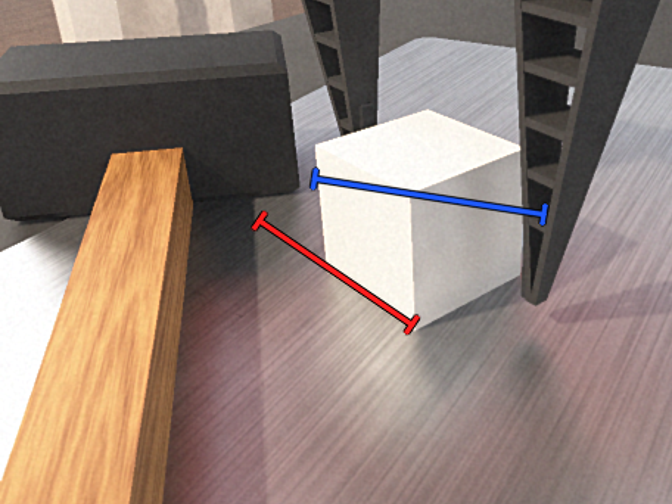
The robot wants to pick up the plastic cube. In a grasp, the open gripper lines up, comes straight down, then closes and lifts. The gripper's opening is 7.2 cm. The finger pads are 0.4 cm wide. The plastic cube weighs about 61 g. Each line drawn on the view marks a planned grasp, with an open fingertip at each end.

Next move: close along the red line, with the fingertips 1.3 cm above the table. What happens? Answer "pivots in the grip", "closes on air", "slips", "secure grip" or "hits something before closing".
closes on air
